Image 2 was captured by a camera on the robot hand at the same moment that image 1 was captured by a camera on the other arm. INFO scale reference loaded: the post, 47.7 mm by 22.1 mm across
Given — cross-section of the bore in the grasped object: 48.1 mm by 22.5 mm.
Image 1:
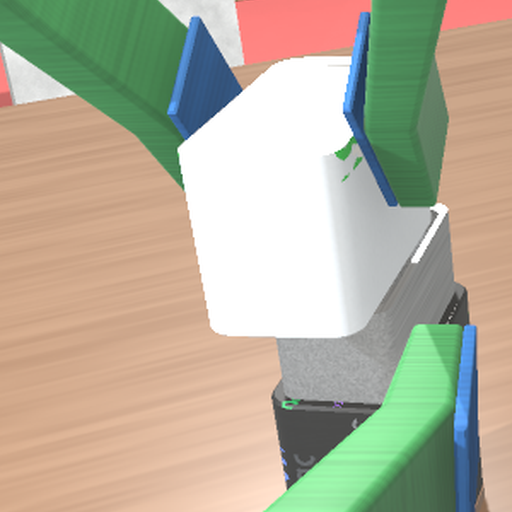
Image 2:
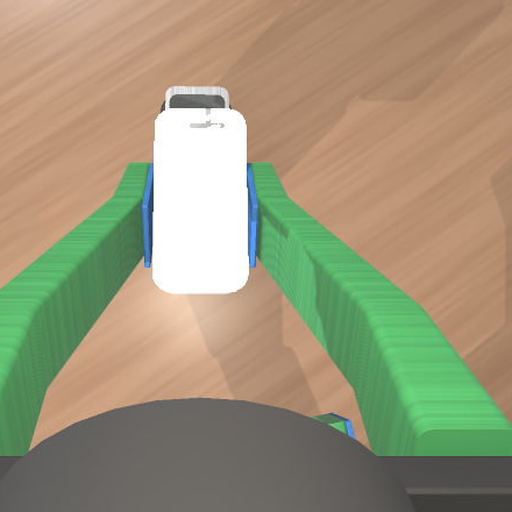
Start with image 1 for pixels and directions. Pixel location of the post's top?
(364, 253)
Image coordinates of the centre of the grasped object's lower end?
(328, 269)
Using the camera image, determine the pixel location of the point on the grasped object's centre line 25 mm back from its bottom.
(308, 130)
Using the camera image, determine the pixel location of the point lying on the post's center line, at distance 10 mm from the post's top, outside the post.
(358, 204)
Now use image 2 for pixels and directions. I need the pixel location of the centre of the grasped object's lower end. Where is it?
(199, 213)
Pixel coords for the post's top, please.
(196, 152)
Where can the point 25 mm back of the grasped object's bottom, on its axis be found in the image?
(200, 200)
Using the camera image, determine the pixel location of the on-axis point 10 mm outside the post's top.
(197, 146)
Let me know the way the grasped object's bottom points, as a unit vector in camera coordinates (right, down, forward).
[-0.01, 0.21, 0.98]
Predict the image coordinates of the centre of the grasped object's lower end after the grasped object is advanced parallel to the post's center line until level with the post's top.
(198, 216)
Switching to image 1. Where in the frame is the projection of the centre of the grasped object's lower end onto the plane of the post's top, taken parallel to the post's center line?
(333, 307)
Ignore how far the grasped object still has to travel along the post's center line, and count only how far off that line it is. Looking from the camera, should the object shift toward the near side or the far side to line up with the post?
Far side
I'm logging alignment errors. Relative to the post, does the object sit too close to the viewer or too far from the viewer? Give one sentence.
It sits too close to the viewer.
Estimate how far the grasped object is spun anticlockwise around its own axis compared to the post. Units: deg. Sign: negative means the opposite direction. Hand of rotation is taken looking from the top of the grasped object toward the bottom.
0
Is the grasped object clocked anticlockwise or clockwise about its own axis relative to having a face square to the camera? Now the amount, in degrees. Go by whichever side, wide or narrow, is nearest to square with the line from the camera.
clockwise, 21 degrees
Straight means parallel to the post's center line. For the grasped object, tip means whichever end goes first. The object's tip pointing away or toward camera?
toward
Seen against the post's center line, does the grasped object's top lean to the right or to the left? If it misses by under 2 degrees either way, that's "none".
none
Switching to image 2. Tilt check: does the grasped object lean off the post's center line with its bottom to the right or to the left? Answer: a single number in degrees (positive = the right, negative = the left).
1
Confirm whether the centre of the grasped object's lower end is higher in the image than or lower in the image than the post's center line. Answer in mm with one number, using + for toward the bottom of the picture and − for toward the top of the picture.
21.8
